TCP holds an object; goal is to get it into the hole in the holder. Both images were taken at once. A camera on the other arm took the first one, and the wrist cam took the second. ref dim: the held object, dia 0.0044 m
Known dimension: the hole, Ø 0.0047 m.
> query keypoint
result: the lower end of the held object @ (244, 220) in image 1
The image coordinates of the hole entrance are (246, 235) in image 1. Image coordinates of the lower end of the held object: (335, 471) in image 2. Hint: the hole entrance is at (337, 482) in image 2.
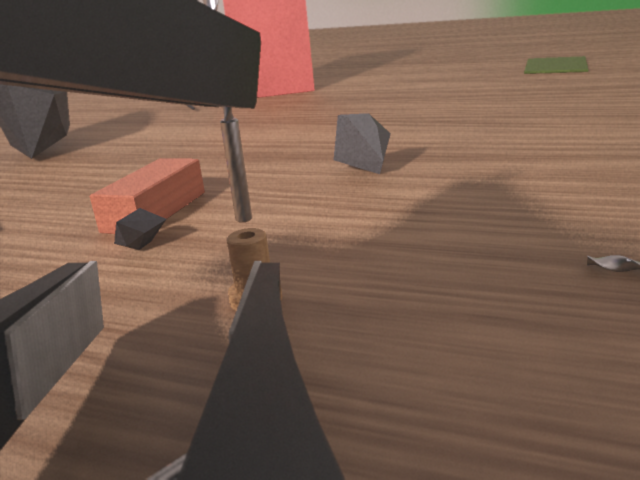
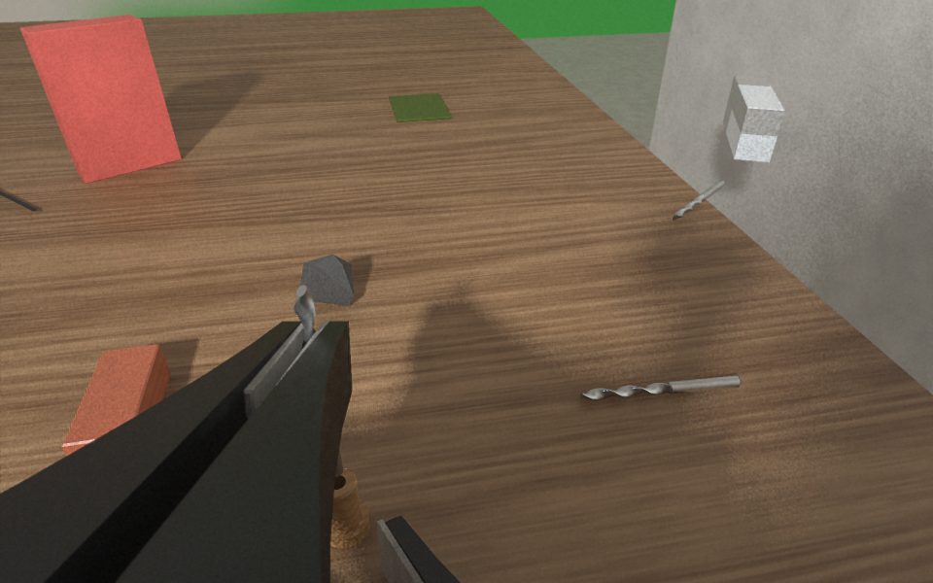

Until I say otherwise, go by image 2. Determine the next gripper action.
It's lined up and straight, so guide it straight in.
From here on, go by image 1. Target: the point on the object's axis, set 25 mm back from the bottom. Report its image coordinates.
(229, 124)
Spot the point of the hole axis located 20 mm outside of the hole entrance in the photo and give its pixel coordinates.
(234, 161)
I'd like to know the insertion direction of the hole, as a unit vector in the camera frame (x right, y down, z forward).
[0.09, 0.91, 0.40]
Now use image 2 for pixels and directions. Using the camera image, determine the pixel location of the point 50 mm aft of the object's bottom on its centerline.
(307, 322)
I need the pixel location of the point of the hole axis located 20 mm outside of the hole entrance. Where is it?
(327, 431)
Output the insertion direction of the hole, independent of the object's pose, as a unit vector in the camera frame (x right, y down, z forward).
[0.00, 0.82, 0.57]
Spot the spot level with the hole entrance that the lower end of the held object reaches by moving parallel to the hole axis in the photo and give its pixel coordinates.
(337, 481)
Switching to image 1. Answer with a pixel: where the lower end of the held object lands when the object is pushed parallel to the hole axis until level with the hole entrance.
(246, 235)
